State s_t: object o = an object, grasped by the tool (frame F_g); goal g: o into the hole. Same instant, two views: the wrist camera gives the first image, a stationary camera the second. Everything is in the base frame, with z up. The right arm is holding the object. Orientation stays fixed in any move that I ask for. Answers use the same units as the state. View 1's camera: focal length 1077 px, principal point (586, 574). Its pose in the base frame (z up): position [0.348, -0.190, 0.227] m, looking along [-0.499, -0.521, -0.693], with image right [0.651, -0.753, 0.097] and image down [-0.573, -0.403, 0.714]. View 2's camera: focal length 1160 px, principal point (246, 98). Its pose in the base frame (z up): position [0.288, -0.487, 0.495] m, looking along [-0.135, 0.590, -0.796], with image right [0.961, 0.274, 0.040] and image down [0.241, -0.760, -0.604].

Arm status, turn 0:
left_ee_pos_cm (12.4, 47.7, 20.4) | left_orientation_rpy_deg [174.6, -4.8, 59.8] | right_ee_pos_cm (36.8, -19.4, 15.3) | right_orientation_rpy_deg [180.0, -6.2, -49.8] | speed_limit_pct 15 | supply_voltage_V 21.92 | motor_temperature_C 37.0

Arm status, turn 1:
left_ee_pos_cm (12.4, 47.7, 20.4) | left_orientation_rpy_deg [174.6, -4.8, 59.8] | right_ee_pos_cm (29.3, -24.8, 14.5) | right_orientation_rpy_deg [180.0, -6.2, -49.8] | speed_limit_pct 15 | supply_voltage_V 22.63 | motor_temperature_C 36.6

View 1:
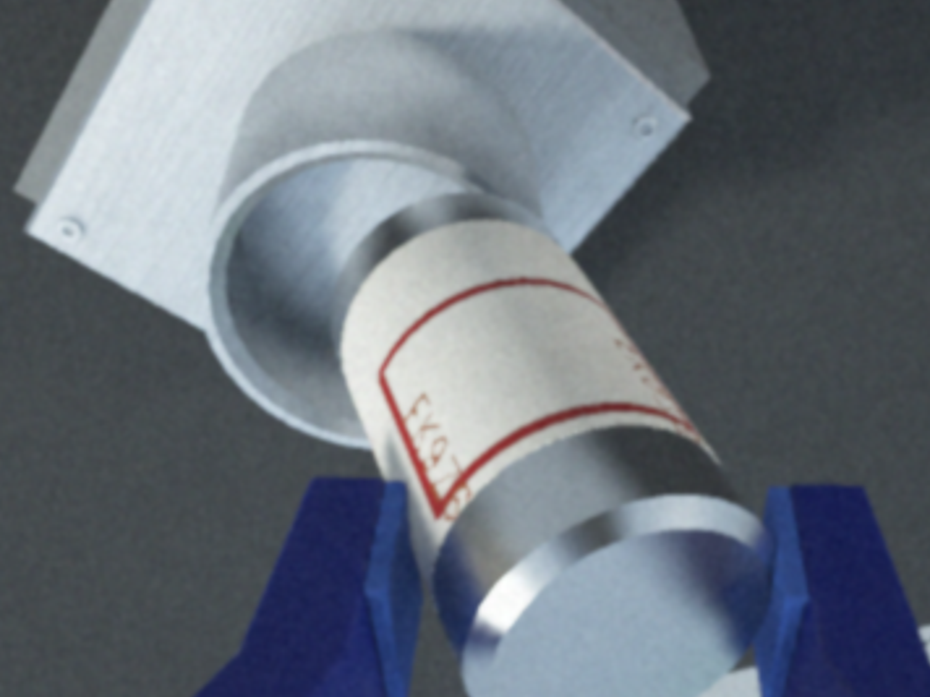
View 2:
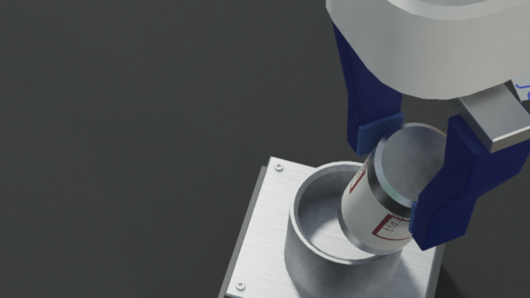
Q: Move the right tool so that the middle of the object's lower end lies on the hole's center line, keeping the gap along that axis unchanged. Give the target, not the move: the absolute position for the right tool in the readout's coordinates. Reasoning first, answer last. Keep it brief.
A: Now at (29.3, -24.8, 14.5)
Move by (-1.1, 0.4, 0.0)
x: 29.3 - 1.1 = 28.2
y: -24.8 + 0.4 = -24.4
z: 14.5 + 0.0 = 14.5
So: (28.2, -24.4, 14.5)
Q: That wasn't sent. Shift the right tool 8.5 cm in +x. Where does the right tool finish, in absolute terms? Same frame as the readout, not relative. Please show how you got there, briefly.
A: Now at (29.3, -24.8, 14.5)
Move by (8.5, 0.0, 0.0)
x: 29.3 + 8.5 = 37.8
y: -24.8 + 0.0 = -24.8
z: 14.5 + 0.0 = 14.5
So: (37.8, -24.8, 14.5)
